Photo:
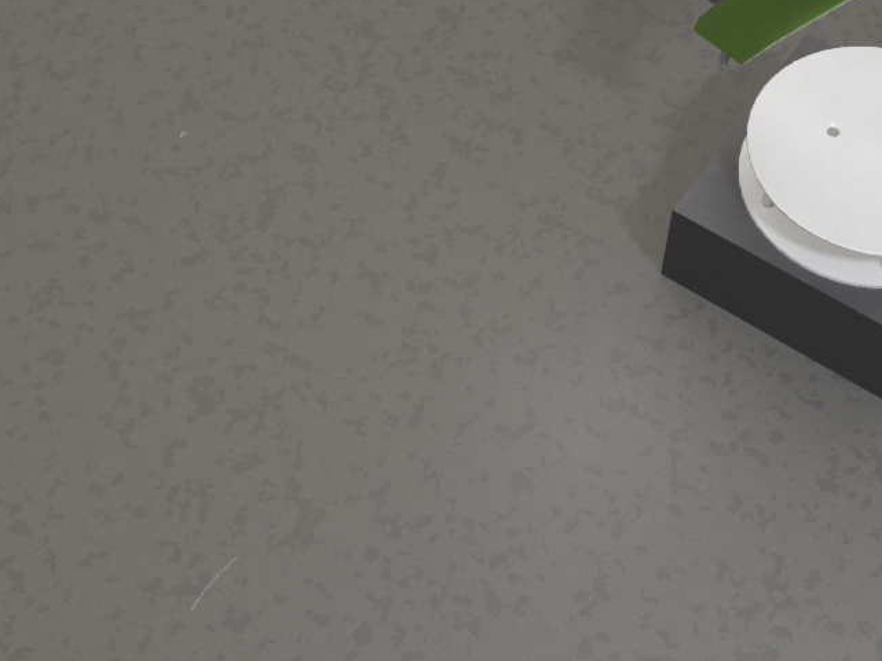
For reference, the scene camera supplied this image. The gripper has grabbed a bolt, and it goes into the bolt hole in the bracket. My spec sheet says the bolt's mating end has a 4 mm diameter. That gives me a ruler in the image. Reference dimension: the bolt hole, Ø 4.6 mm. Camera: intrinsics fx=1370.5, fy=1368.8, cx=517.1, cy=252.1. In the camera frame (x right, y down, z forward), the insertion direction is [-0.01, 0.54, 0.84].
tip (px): (722, 65)
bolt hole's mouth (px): (833, 130)
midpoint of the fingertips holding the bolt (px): (726, 26)
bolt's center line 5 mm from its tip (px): (723, 57)
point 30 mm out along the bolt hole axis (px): (851, 75)
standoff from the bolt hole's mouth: 10.0 mm
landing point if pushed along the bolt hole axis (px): (719, 83)
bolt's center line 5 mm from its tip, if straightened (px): (724, 56)

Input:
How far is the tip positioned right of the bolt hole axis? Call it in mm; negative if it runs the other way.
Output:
-43.8

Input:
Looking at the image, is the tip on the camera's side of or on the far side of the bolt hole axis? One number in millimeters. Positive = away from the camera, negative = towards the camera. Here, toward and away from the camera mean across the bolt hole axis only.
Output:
+8.5
